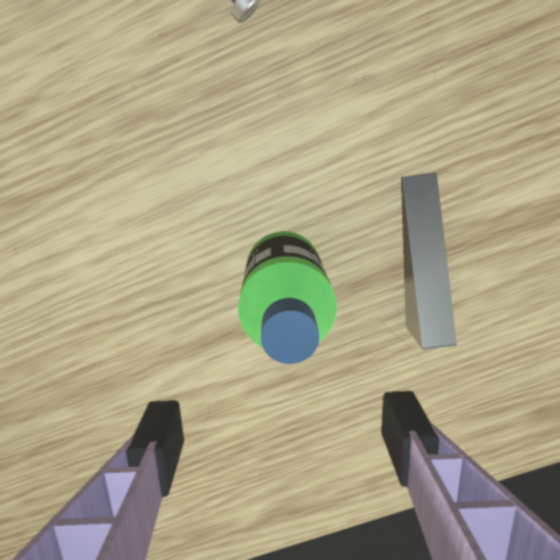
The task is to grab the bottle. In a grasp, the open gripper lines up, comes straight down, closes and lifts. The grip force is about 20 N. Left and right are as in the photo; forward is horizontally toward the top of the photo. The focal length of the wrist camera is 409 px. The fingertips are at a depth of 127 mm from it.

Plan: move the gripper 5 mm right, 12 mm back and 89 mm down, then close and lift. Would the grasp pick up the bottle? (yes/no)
yes

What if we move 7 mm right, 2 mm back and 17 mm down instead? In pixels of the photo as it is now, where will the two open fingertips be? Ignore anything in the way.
(212, 395) and (388, 388)

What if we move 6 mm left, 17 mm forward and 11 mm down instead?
(166, 355) and (358, 348)

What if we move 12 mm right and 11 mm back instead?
(223, 448) and (416, 440)

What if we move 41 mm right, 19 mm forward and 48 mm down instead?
(304, 304) and (456, 298)

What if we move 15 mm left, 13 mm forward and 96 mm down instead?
(189, 282) and (307, 278)

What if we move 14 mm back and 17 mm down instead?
(195, 423) and (366, 416)
